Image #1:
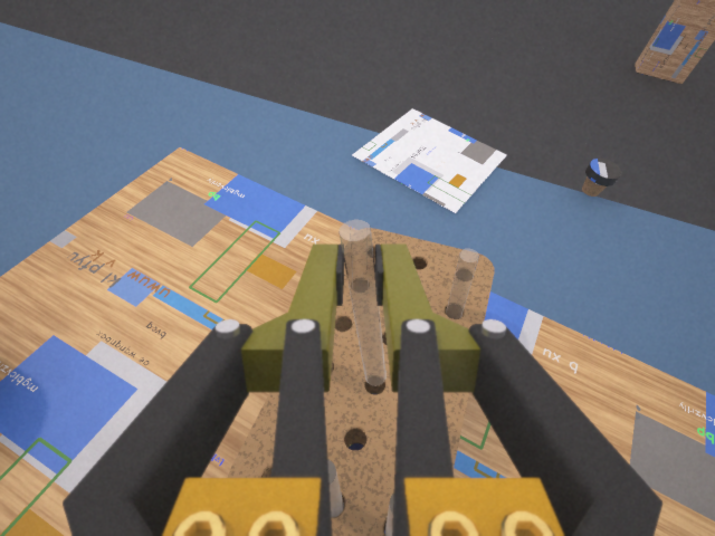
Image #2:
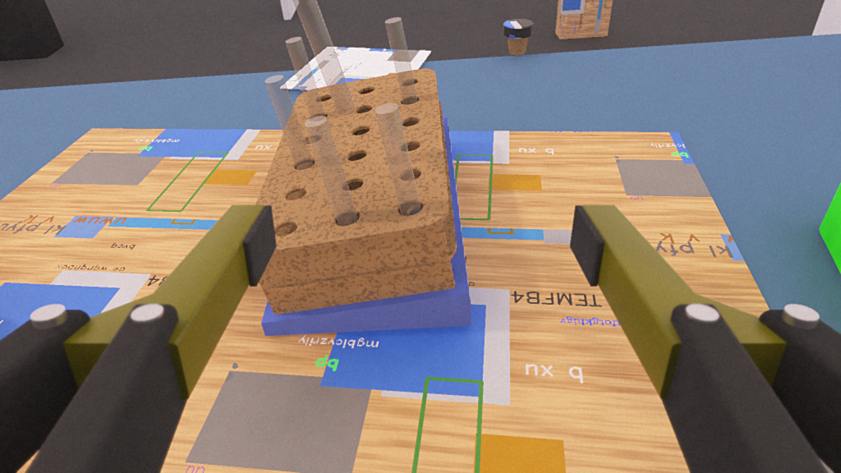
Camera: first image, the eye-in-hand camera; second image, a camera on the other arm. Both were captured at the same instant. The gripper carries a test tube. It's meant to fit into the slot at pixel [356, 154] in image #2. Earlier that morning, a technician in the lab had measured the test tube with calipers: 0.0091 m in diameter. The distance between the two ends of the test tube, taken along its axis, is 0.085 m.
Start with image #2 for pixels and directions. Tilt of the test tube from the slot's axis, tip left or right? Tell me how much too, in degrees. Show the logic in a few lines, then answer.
Tip at (346, 108)
30 mm back along its center line: (322, 46)
If it were straight, that would be at (328, 45)
The difference has a component of 5.8 px left
At about 2.29 px/mm, that's 5.8 / 2.29 = 2.5 mm
Its tail end leans asin(2.5 / 30) = 5° that way, so its tip points right
Answer: Right, 5°
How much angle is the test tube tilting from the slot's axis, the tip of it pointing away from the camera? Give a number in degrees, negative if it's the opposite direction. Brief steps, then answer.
If it were straight, the test tube would be seen about 67° from end-on
It's seen about 70° from end-on
Its tail end leans 70 - 67 = 3° away from the camera, so its tip points toward the camera
Answer: -3
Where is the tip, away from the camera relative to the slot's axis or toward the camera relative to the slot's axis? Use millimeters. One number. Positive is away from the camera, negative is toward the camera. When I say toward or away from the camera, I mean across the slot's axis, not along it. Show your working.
Image #2: tip at (346, 108), slot at (356, 154)
Image #1: tip at (375, 377), slot at (375, 384)
Let g be the gap along the axis, d the offset away from image #2's camera, and s the offset to the right in image #2
s ≈ 1.3 mm
In image #2 it looks 21.9 mm out along the axis: 0.89 g + 0.46 d = 21.9
In image #1 it looks 2.8 mm out along the axis: 0.42 g + 0.9 d - 0.09 s = 2.8
Solving: g = 30.2 mm, d = -10.9 mm
Answer: -10.9
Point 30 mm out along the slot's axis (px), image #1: (375, 354)
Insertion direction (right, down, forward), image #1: [0.02, 0.64, 0.77]
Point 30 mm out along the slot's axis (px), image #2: (341, 101)
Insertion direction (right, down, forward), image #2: [0.18, 0.78, 0.60]
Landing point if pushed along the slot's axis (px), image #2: (362, 163)
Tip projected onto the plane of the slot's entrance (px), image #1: (375, 405)
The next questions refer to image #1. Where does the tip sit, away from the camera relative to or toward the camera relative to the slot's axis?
Toward
